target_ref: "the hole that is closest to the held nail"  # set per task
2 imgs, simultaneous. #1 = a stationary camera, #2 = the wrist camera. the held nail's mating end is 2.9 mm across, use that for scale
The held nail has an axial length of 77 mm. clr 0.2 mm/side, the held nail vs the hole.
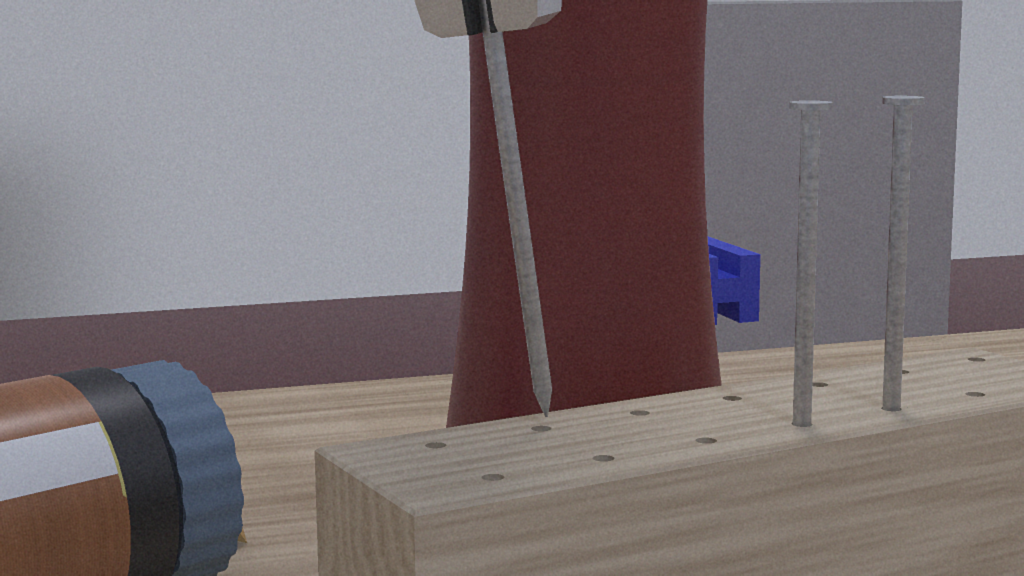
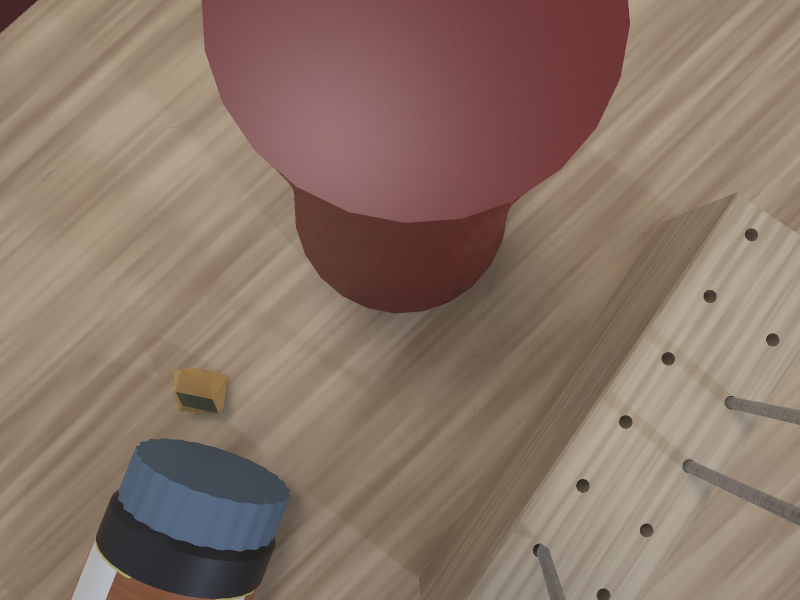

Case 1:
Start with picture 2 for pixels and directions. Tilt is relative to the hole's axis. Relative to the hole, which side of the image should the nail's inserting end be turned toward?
Left
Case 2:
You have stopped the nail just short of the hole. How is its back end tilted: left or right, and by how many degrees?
Left, 6°
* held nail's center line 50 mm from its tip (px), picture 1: (501, 99)
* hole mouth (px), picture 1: (541, 428)
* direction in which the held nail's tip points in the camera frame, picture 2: [0.08, -0.04, 1.00]
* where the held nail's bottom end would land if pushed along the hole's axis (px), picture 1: (546, 425)
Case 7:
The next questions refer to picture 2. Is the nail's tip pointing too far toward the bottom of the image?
No
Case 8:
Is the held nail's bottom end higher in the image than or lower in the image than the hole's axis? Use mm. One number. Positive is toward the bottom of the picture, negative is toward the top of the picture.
-1.9
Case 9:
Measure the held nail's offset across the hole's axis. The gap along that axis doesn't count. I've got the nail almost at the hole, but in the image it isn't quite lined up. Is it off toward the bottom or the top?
top
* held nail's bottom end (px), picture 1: (546, 416)
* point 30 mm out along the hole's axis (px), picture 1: (540, 238)
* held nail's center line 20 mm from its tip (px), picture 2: (553, 586)
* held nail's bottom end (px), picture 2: (540, 544)
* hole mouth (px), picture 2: (539, 550)
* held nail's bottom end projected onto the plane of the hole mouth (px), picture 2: (539, 542)
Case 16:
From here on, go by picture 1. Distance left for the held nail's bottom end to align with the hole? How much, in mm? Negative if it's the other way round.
+0.8
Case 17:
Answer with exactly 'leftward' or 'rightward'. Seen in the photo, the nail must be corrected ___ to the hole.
leftward
